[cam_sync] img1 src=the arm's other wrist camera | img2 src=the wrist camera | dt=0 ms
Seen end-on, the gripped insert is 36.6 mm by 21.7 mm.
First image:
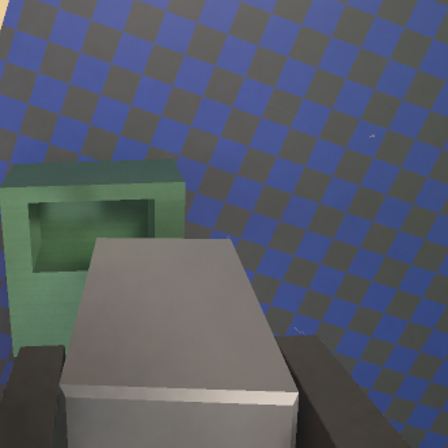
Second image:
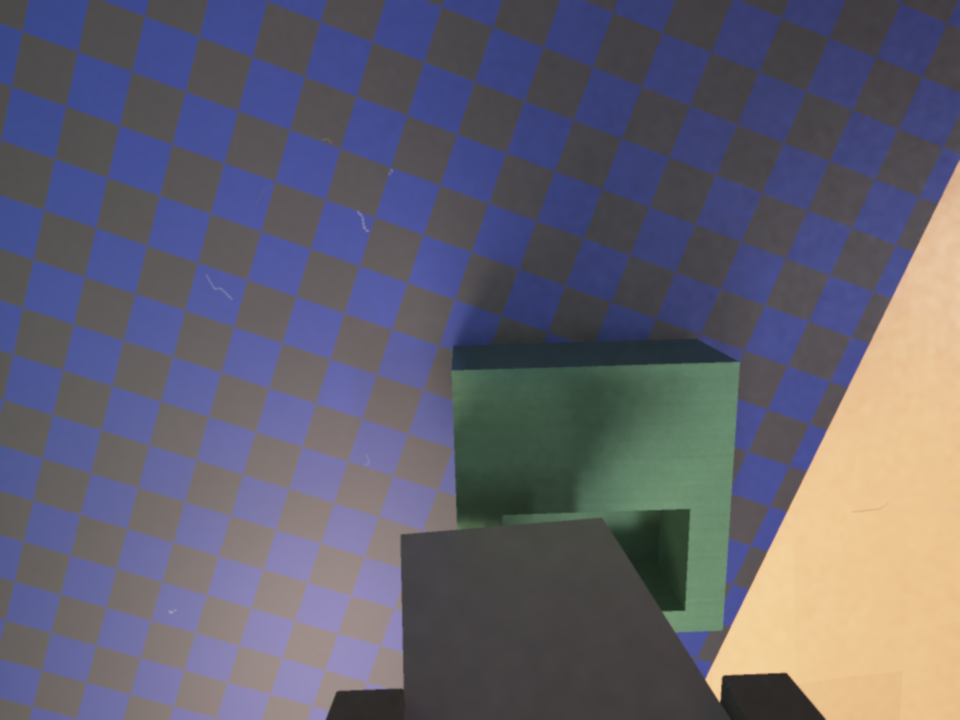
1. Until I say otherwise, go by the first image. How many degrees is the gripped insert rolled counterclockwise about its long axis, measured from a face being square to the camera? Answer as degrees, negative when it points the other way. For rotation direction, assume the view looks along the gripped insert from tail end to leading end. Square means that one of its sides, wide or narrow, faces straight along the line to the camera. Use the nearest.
-4
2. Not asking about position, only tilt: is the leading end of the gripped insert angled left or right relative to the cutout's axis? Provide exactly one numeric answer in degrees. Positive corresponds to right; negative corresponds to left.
5
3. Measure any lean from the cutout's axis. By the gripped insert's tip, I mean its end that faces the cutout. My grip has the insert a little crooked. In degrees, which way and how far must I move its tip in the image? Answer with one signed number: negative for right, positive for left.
5°
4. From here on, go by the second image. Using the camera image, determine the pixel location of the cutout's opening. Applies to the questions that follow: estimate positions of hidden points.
(595, 564)
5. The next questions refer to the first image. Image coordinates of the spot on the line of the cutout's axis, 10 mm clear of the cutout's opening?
(91, 252)
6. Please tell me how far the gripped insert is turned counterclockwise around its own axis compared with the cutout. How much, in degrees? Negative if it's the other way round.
0
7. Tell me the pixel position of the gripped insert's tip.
(162, 272)
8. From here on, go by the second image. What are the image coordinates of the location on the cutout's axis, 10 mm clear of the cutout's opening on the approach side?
(606, 591)
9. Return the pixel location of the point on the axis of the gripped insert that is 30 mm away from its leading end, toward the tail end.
(536, 695)
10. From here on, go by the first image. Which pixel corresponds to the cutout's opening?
(92, 236)
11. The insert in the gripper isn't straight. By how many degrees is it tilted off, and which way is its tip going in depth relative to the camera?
3°, tip away from the camera
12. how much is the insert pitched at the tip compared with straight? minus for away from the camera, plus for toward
-3°
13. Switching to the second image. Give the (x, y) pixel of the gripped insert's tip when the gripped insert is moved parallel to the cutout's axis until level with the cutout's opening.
(498, 542)
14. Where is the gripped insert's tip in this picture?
(502, 575)
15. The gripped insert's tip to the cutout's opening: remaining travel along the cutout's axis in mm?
12.4 mm
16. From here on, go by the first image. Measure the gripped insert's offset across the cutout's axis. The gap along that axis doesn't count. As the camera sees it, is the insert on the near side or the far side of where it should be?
the far side
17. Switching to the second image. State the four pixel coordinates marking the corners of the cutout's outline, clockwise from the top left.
(502, 515), (690, 508), (685, 610), (504, 617)
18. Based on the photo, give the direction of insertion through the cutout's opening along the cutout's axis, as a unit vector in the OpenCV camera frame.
[-0.03, -0.22, 0.98]
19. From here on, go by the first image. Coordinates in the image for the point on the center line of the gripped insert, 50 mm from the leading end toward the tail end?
(174, 423)
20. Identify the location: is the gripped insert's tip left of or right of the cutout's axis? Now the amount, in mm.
Right, 19.4 mm
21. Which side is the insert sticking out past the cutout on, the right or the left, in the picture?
right
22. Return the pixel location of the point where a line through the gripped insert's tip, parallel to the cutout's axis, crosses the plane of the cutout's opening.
(157, 250)
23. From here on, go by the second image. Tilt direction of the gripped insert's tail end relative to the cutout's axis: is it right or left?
Right
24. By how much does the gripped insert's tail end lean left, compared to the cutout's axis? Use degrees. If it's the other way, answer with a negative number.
-5
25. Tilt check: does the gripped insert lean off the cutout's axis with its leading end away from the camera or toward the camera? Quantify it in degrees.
Toward, 3°
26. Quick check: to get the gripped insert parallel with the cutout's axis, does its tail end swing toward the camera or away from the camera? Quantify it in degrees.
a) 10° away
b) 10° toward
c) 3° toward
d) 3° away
c
